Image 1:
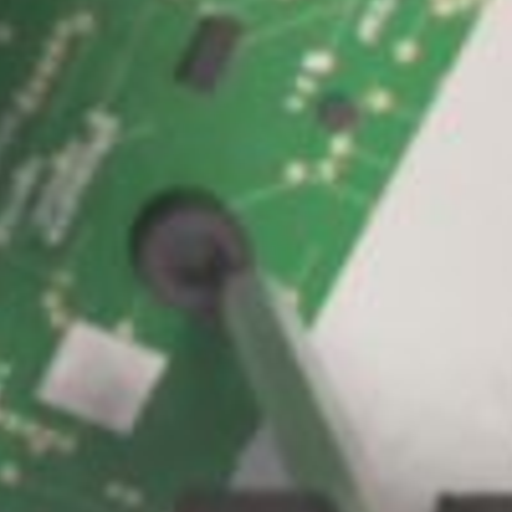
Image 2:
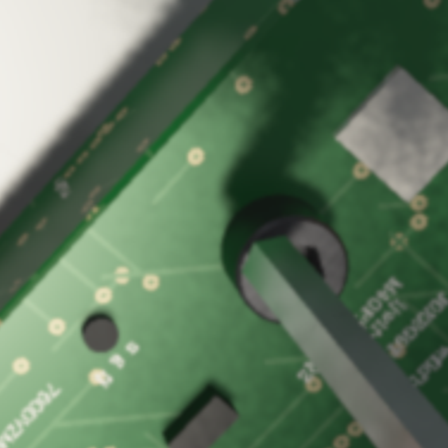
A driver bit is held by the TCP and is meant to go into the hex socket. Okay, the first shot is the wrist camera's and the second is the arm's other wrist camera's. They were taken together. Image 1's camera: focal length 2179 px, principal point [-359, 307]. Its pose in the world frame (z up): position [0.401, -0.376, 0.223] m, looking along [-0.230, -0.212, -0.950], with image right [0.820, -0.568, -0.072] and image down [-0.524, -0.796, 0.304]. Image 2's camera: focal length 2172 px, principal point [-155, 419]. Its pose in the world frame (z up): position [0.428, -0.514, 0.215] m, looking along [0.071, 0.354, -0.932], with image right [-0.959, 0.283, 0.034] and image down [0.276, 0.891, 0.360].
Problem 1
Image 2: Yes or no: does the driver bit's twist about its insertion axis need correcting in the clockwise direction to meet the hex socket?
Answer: Yes
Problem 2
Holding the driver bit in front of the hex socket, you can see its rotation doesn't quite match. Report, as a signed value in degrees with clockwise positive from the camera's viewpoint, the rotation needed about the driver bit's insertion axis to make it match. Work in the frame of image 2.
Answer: +22 degrees
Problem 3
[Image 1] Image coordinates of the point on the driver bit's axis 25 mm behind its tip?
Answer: [289, 381]
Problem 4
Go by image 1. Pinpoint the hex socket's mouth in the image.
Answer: [196, 261]
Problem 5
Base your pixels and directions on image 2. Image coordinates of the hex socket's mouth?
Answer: [293, 272]
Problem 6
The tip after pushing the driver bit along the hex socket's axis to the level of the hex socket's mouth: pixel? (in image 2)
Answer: [258, 245]
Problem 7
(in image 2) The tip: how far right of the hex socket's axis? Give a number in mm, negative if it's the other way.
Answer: -3
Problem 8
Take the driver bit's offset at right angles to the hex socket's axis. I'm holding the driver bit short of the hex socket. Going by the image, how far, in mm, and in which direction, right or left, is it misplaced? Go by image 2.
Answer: 3 mm, left
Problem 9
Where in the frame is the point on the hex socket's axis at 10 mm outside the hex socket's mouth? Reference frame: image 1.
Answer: [216, 294]
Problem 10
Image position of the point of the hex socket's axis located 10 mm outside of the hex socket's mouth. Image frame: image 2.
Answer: [319, 306]
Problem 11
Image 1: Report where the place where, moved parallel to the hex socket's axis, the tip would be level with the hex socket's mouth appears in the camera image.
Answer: [239, 276]
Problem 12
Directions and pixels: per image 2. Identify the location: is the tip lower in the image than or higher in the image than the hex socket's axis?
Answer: Higher
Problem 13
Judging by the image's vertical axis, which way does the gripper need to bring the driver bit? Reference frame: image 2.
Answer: Down
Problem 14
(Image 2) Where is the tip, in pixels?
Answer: [272, 263]
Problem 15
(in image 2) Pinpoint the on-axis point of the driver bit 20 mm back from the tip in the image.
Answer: [341, 348]
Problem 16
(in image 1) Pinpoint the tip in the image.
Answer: [251, 294]
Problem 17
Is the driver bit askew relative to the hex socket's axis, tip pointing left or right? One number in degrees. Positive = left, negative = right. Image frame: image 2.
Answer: 4
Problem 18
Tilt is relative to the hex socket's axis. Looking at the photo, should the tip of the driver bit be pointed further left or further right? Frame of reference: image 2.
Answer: It should be pointed further right.
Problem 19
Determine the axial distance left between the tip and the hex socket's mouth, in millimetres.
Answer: 6
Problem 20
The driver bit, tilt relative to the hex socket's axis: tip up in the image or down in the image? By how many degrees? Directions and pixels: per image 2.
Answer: 3 deg up
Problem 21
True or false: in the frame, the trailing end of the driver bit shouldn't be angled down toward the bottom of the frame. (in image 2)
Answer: True
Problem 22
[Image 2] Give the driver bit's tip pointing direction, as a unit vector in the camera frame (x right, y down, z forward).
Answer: [-0.10, -0.40, 0.91]
